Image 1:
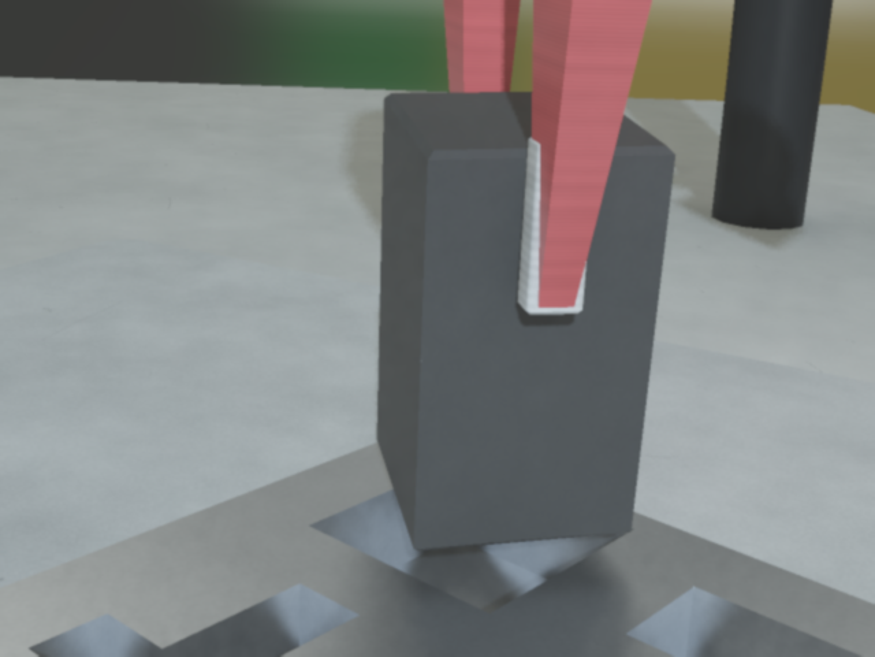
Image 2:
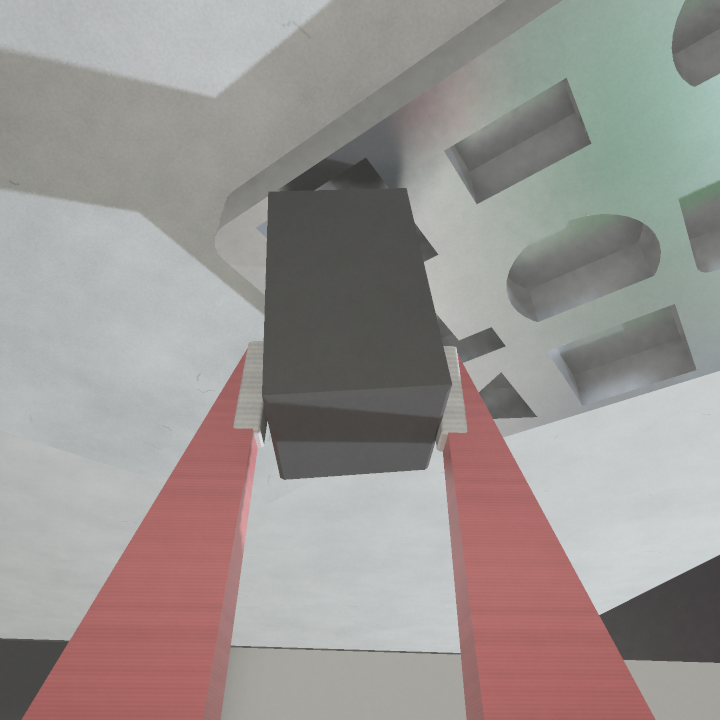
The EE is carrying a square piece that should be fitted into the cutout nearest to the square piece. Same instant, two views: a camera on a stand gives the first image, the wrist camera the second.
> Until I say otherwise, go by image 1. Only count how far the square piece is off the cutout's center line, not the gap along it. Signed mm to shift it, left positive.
3.6 mm
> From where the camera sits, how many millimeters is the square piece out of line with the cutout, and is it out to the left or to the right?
3.6 mm, to the right
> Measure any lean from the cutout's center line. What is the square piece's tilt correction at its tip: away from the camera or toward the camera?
The tip needs 6° toward the camera.
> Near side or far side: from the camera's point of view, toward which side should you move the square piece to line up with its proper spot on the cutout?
Near side
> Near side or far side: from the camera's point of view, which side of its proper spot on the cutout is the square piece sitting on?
Far side
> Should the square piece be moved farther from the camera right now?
No
